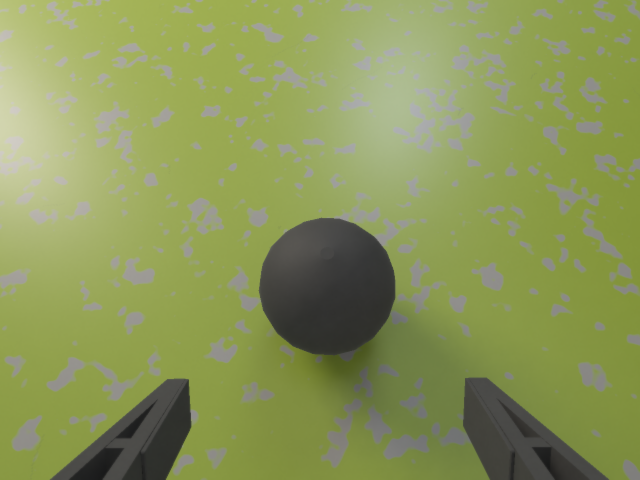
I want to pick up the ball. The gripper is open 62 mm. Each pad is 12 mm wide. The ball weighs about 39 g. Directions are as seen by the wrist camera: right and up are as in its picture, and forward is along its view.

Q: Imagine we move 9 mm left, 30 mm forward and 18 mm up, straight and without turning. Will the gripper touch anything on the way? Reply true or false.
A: false
